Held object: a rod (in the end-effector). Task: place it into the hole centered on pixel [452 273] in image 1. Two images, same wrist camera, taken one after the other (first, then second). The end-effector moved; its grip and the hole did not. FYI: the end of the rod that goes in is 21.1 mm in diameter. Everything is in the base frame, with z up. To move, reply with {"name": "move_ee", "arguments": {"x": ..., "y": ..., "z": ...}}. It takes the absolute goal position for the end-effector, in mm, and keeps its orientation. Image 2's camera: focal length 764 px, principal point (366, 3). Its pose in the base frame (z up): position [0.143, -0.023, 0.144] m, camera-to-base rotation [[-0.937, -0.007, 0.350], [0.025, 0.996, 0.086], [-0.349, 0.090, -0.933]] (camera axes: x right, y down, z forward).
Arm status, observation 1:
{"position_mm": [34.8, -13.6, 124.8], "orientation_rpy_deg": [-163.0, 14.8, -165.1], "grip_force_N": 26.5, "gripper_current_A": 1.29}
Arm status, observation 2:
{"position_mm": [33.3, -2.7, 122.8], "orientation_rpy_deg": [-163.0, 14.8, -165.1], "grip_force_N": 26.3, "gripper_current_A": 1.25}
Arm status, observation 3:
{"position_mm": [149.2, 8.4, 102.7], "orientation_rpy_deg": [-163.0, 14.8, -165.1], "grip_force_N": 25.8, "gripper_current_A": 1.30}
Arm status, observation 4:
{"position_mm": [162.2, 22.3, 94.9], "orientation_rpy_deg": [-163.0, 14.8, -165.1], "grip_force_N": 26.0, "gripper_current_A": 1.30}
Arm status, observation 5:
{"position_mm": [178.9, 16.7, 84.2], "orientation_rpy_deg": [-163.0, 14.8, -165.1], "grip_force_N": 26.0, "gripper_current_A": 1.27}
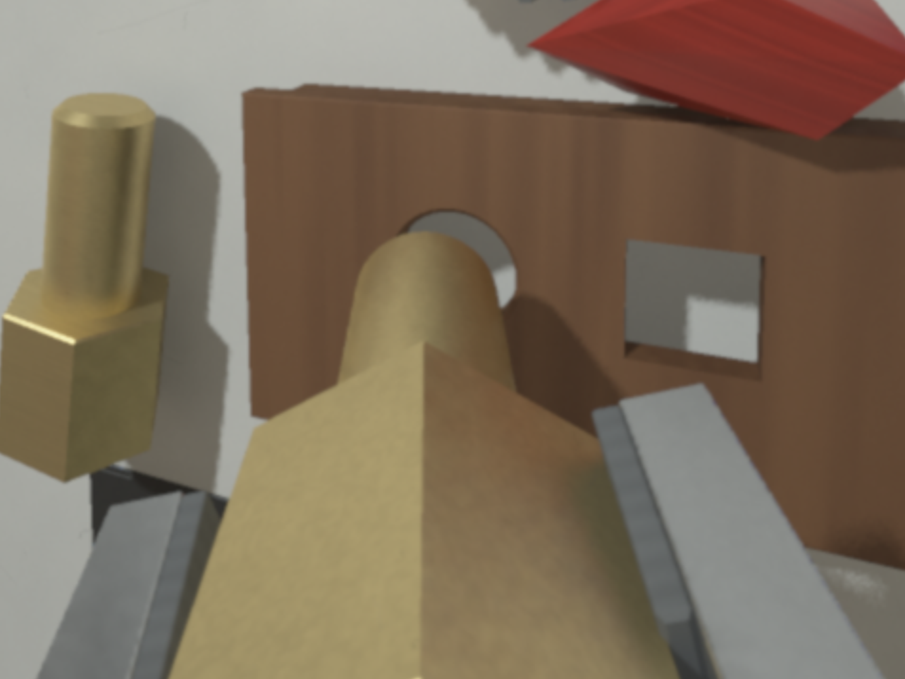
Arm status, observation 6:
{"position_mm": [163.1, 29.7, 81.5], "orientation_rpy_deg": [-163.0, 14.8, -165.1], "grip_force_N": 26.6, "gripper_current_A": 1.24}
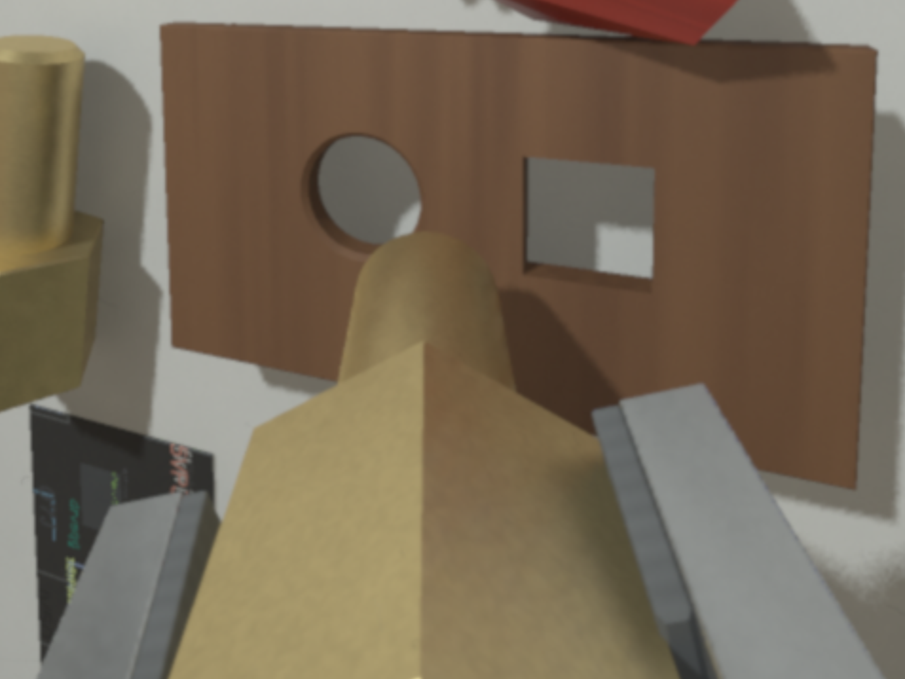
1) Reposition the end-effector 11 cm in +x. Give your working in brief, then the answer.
Now at [163.1, 29.7, 81.5]
Move by [110.0, 0.0, 0.0]
x: 163.1 + 110.0 = 273.1
y: 29.7 + 0.0 = 29.7
z: 81.5 + 0.0 = 81.5
So: {"name": "move_ee", "arguments": {"x": 273.1, "y": 29.7, "z": 81.5}}
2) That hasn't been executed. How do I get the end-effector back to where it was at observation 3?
{"name": "move_ee", "arguments": {"x": 149.2, "y": 8.4, "z": 102.7}}
